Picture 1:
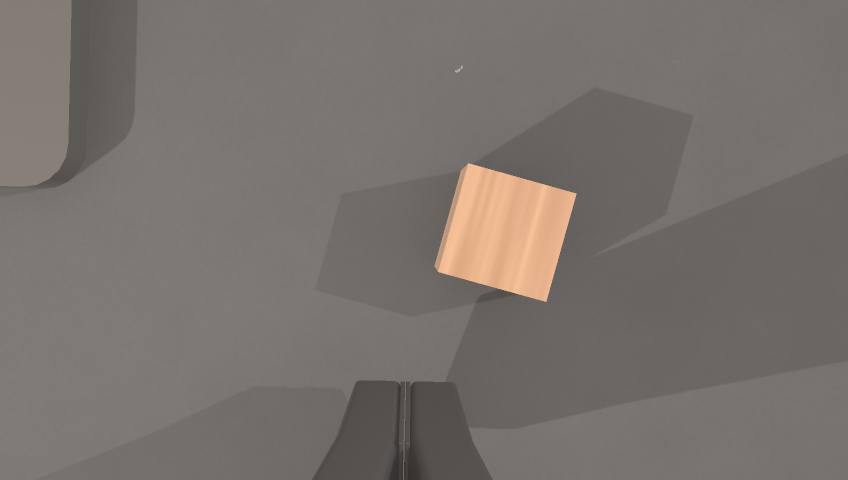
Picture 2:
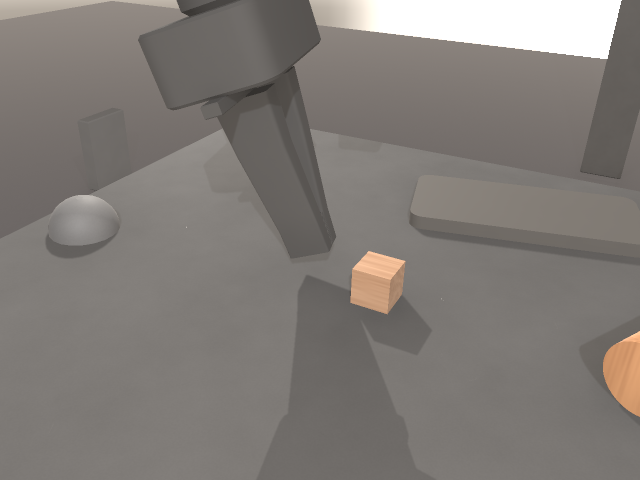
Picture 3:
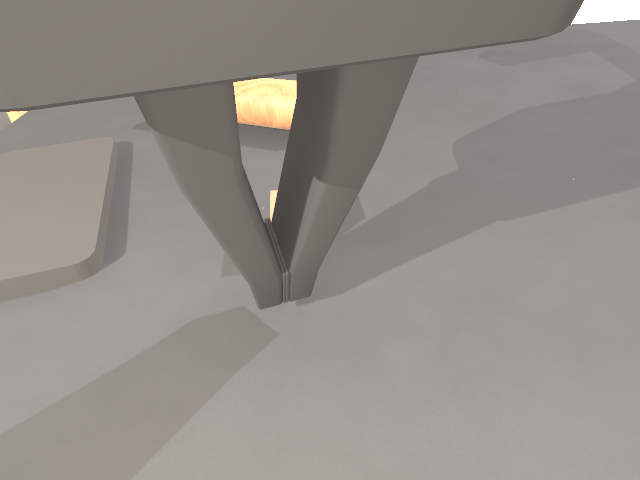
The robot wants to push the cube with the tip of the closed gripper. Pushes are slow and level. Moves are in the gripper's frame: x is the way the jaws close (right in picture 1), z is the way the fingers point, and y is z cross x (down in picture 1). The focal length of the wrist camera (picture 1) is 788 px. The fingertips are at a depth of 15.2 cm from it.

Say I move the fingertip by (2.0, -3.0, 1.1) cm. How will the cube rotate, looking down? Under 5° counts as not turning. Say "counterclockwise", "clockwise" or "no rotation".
counterclockwise

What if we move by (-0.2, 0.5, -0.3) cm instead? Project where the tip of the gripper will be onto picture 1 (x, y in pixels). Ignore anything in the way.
(391, 464)
